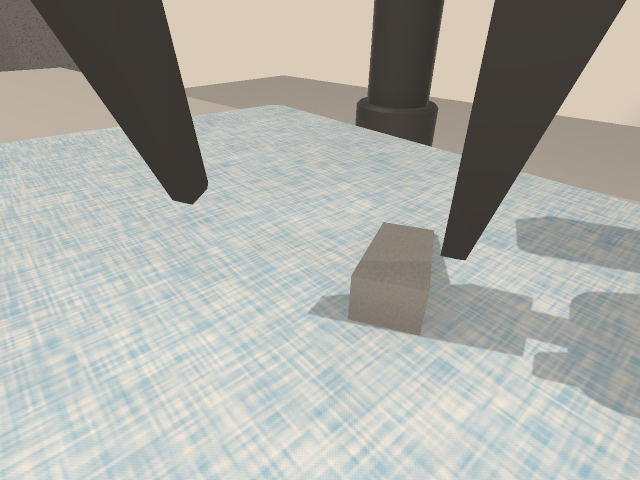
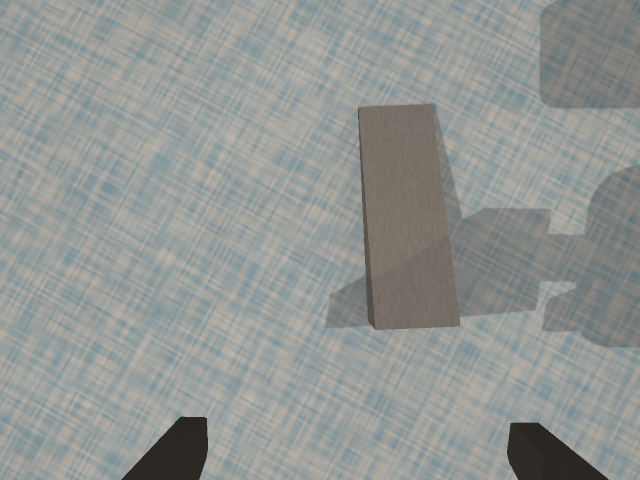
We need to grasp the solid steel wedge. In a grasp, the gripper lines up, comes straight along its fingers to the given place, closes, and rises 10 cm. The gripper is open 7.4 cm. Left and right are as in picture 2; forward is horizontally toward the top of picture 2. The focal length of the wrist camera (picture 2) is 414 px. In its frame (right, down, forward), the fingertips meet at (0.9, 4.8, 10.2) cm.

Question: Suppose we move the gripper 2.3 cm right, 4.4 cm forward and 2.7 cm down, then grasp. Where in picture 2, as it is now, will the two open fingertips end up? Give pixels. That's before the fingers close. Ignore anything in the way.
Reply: (303, 254) and (538, 258)

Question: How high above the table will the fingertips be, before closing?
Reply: 2.6 cm

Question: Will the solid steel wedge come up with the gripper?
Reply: No.
